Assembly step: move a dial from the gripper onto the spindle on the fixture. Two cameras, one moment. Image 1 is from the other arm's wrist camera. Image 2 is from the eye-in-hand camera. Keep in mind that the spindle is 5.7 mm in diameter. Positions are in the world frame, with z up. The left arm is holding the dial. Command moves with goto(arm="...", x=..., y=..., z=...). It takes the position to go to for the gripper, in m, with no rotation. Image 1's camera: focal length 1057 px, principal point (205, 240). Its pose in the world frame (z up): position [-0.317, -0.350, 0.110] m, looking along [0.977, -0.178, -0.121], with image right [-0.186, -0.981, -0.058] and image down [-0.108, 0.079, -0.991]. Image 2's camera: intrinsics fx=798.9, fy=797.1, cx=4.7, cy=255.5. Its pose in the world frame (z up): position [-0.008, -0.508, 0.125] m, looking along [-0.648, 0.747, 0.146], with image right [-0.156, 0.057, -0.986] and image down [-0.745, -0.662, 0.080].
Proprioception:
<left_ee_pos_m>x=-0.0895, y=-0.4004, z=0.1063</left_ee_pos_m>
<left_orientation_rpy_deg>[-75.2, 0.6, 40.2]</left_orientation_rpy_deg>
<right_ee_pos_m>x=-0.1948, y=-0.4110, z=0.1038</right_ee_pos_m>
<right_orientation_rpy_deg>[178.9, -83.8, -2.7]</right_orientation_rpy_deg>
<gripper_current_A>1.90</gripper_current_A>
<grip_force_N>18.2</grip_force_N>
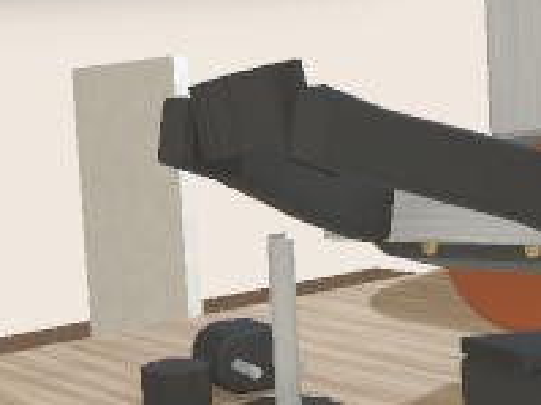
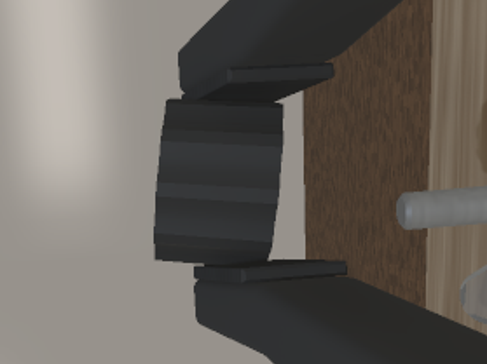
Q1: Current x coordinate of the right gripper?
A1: -0.1948 m
